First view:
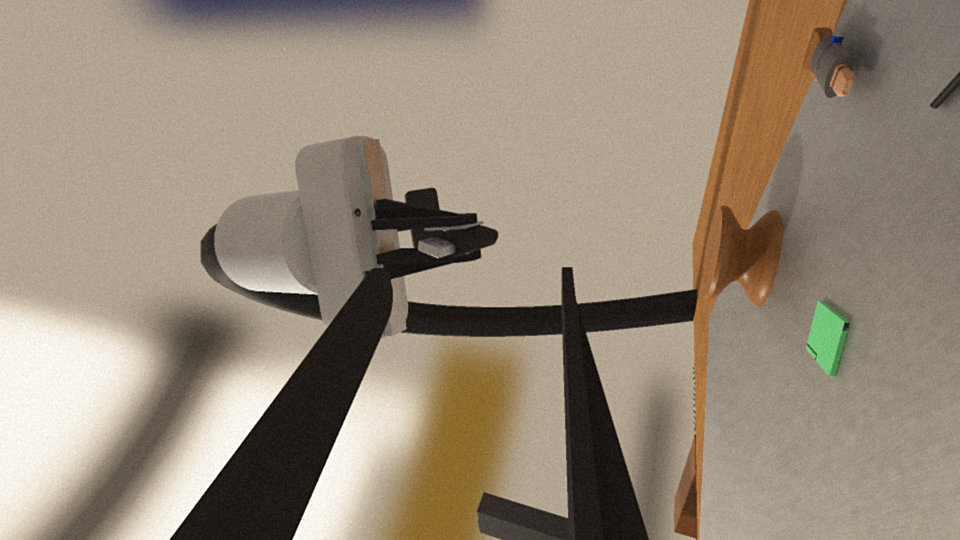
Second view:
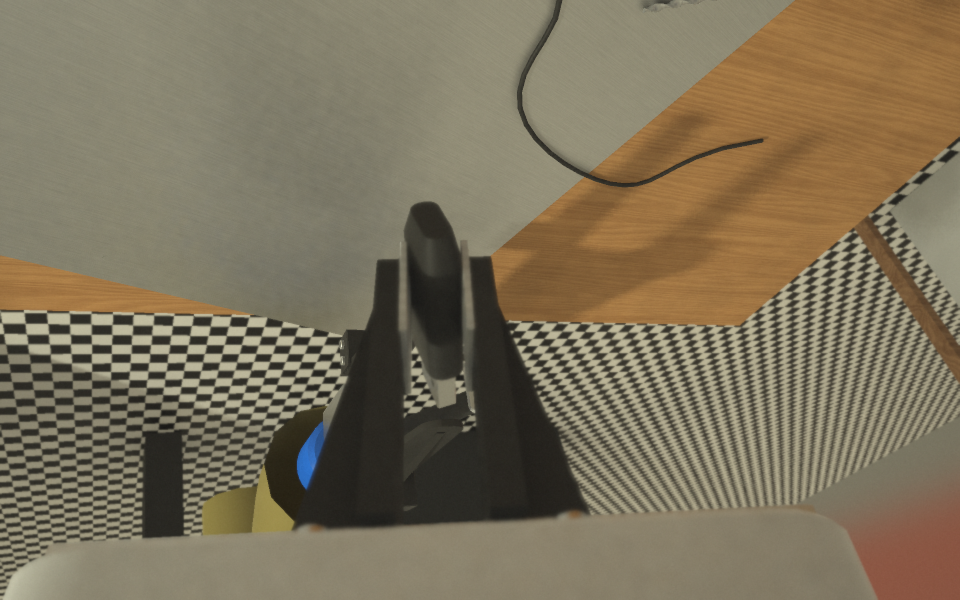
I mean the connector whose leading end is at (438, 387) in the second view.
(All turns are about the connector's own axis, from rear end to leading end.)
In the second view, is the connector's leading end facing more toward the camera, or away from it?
Away
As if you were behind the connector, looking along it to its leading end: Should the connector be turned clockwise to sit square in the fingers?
Yes
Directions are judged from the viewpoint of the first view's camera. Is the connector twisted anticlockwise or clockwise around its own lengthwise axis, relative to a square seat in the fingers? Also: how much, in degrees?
Clockwise, 18°
